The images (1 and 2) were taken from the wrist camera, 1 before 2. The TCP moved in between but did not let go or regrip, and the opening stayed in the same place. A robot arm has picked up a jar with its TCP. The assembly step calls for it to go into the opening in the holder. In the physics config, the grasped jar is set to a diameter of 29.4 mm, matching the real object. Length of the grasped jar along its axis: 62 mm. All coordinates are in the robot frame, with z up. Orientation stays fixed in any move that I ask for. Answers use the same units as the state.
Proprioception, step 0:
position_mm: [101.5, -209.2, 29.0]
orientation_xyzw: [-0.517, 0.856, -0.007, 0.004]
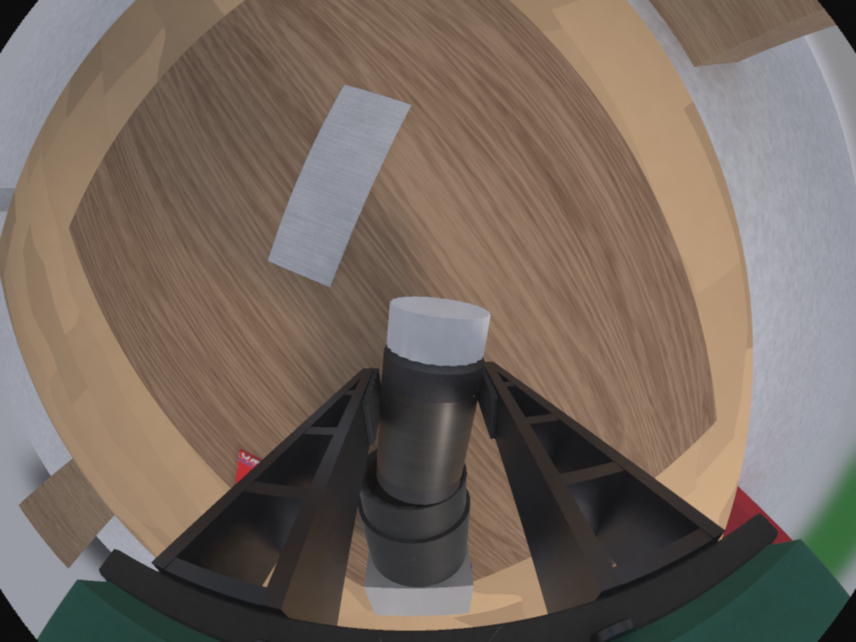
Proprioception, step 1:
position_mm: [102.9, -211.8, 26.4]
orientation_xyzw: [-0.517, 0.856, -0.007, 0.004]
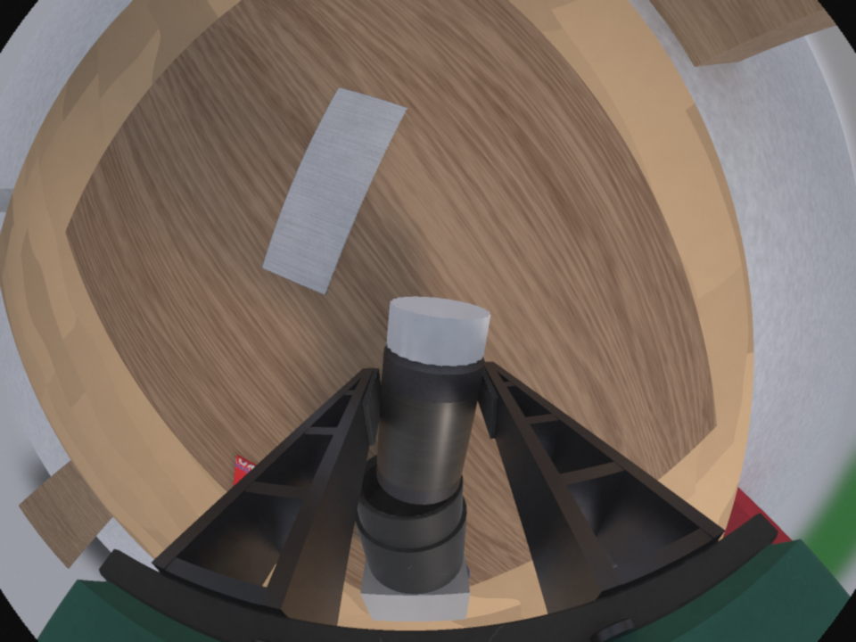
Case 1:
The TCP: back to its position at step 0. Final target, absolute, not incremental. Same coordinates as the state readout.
[101.5, -209.2, 29.0]

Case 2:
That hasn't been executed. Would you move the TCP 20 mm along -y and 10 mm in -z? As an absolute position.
[102.9, -231.8, 16.4]
